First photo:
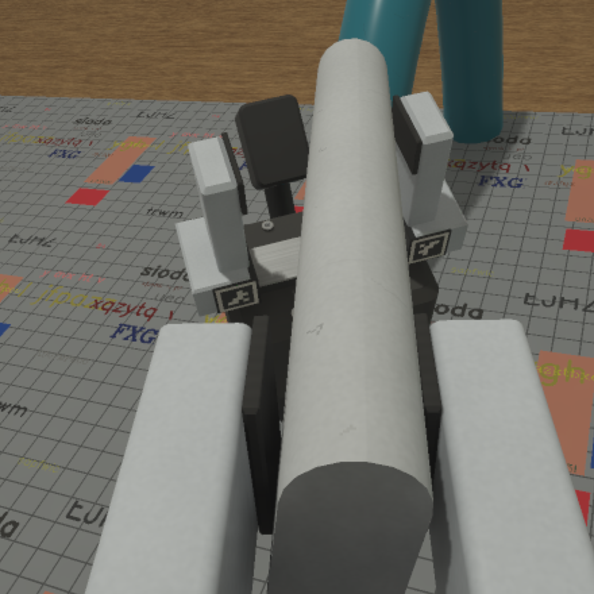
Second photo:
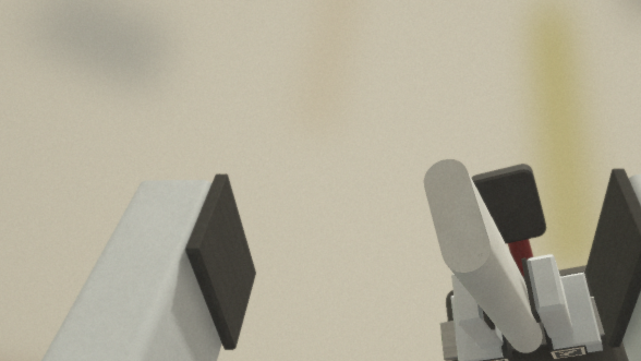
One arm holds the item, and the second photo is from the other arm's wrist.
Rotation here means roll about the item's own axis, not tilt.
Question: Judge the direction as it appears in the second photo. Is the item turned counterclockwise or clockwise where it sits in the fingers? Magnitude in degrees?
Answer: 8° counterclockwise
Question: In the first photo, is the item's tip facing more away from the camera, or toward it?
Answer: Away
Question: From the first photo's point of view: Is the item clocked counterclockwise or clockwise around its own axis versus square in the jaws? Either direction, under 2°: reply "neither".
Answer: Clockwise
